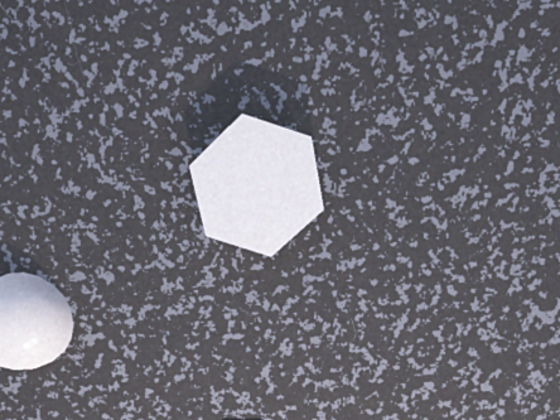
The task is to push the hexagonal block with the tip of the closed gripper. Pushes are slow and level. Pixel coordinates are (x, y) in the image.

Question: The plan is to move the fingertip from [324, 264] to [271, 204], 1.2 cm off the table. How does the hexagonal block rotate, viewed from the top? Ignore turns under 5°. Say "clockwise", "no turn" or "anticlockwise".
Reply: no turn
